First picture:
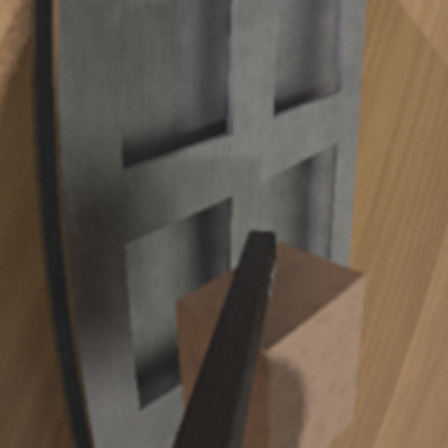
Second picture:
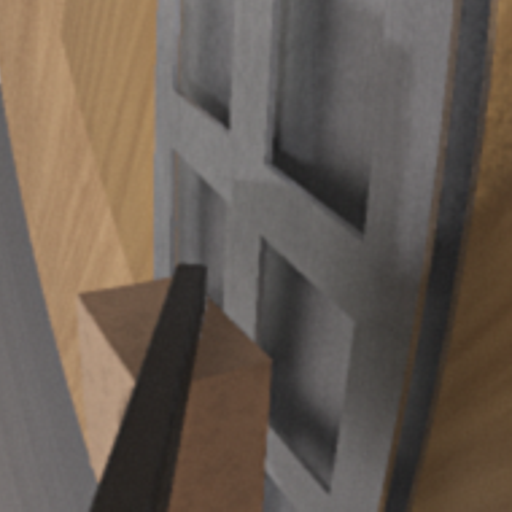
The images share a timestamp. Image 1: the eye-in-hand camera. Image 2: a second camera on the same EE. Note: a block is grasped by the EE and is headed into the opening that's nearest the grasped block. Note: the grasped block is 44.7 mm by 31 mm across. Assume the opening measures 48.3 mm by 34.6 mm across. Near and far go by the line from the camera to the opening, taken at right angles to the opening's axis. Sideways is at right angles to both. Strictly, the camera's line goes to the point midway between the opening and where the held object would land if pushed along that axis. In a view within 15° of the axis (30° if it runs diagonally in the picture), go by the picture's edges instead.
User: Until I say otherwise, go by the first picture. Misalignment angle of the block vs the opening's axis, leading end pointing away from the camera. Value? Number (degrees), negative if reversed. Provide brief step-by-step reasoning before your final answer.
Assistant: If it were straight, the block would be seen about 61° from end-on
It's seen about 59° from end-on
Its rear end leans 61 - 59 = 2° towards the camera, so its leading end points away from the camera
Answer: 2
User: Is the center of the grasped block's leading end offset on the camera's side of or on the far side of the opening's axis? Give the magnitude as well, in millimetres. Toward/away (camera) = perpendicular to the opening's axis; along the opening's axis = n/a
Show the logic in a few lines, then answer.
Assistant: The first picture: leading end at (232, 350), opening at (185, 305)
The second picture: leading end at (223, 406), opening at (294, 369)
Let g be the gap along the axis, d the offset away from the first picture's camera, and s the offset downward in the first picture
s ≈ 4.6 mm
In the first picture it looks 13.3 mm out along the axis: 0.83 g + 0.56 d - 0.01 s = 13.3
In the second picture it looks 3.3 mm across the axis (down is positive): -1.0 d - 0.01 s = 3.3
Solving: g = 18.3 mm, d = -3.3 mm
Answer: 3.3 mm to the camera's side
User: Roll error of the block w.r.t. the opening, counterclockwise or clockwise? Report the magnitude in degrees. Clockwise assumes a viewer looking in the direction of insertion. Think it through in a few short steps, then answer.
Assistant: Across its leading end, its midline runs from (180, 383) to (277, 319)
Matched to the opening, that would run from (180, 381) to (277, 321)
So it's rolled about 2° counterclockwise
Answer: 2 degrees counterclockwise
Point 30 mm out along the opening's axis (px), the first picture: (293, 355)
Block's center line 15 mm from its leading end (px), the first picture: (289, 379)
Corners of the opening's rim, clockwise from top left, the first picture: (125, 244), (231, 195), (231, 349), (139, 410)
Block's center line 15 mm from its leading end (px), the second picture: (148, 426)
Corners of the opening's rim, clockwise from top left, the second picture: (260, 234), (354, 320), (329, 496), (250, 402)
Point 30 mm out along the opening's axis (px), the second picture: (153, 405)
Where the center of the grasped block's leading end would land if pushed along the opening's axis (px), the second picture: (309, 381)
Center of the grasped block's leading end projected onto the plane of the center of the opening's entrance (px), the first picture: (168, 318)
